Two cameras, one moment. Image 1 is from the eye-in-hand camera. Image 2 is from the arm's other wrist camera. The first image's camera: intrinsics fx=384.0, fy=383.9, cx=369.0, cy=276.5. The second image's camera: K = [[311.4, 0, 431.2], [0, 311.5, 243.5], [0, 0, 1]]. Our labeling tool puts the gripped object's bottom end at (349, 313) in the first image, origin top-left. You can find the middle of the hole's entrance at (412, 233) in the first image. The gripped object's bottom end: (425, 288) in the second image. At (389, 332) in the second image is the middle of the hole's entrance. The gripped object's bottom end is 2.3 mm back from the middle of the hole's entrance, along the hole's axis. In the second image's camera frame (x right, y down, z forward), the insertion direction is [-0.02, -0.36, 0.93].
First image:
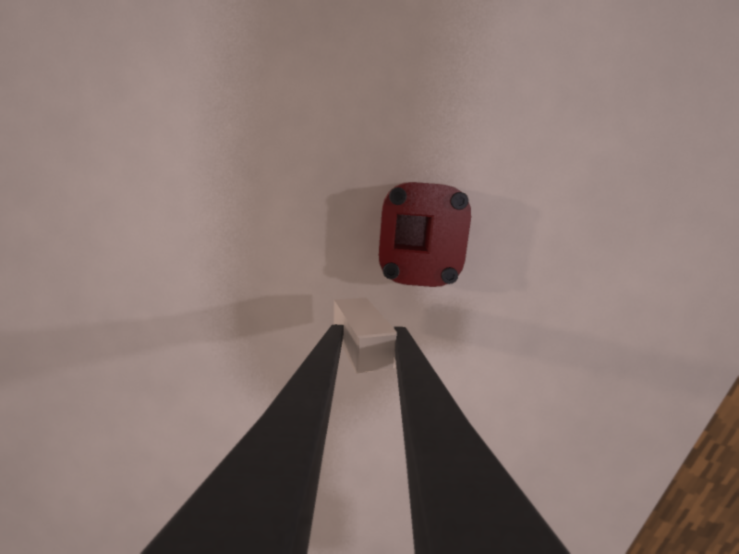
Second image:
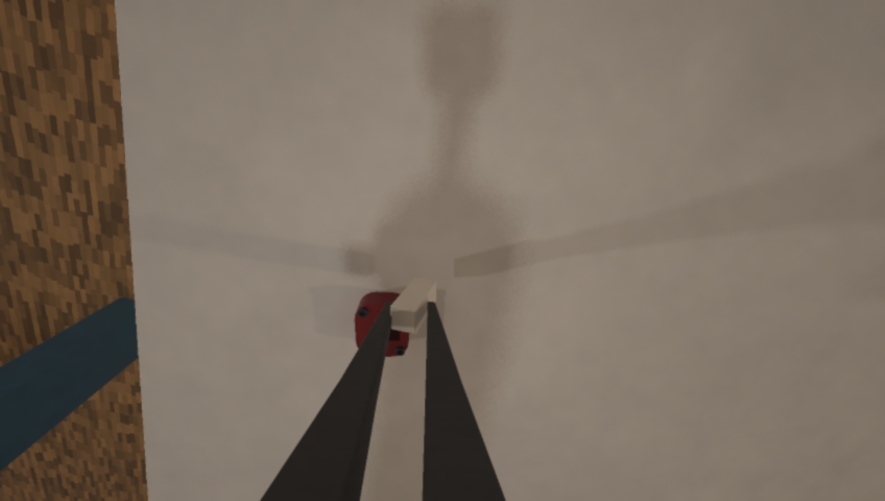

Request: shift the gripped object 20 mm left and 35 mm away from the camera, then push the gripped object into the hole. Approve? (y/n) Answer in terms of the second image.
No. Tilt the gripped object's back end 19 deg right, pivoting on its tip. Turn it 2 deg clockwise, as seen from its back end. Then make that move, and slide it straight in.
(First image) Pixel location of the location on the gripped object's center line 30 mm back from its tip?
(372, 346)
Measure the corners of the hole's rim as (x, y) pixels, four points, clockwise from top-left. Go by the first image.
(397, 214), (432, 217), (428, 251), (393, 249)
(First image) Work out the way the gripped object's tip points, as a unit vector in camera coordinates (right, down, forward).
[-0.30, -0.28, 0.91]
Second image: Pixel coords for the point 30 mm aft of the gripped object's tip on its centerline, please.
(406, 315)
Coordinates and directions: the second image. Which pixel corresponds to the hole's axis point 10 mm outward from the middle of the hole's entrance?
(387, 343)
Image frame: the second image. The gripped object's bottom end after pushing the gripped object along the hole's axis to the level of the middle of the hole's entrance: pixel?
(425, 286)
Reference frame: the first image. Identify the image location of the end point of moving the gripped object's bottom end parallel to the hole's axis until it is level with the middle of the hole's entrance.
(350, 311)
